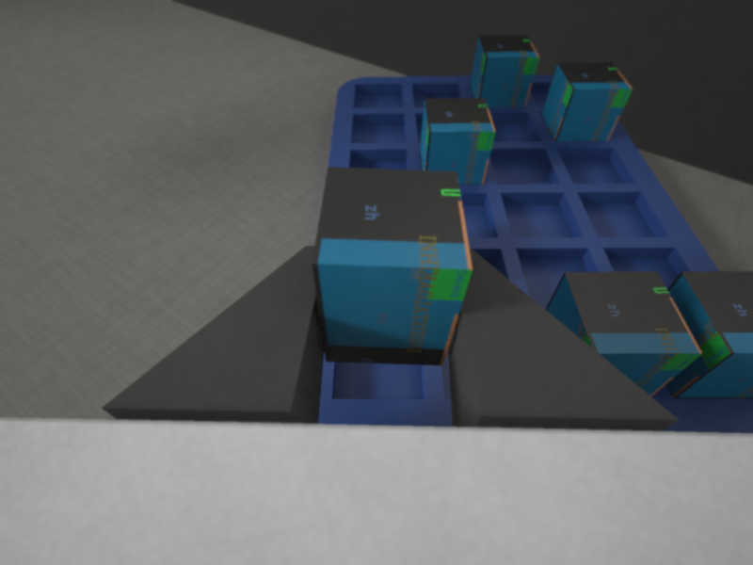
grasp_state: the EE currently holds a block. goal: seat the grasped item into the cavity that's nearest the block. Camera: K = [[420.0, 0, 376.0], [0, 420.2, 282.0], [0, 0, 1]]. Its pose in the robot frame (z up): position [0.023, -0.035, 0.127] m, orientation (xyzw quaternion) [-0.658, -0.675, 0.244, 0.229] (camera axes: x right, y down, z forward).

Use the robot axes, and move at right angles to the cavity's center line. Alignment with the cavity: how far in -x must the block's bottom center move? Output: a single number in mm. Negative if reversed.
6
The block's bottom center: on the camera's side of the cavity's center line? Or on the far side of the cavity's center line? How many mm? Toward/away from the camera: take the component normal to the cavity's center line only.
Camera's side, 6 mm
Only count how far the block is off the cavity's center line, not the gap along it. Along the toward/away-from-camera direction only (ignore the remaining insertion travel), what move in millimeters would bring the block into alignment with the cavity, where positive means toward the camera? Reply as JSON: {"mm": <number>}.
{"mm": -6}
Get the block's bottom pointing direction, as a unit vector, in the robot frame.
[0.00, -0.04, -1.00]
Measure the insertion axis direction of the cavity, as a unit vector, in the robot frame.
[0.00, 0.00, -1.00]
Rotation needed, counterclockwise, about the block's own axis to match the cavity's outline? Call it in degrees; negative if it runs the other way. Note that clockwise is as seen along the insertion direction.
1.3
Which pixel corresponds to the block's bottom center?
[385, 315]
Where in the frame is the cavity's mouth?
[378, 357]
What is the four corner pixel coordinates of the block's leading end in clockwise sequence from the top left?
[335, 272], [435, 276], [442, 366], [325, 361]
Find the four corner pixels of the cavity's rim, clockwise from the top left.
[337, 321], [419, 320], [425, 399], [331, 399]
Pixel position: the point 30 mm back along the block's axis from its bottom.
[391, 221]
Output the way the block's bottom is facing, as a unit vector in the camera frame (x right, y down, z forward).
[-0.02, 0.63, 0.78]
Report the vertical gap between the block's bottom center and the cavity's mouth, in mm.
31 mm
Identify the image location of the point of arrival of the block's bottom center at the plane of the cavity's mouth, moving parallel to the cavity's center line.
[384, 376]
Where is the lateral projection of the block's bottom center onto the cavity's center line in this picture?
[377, 294]
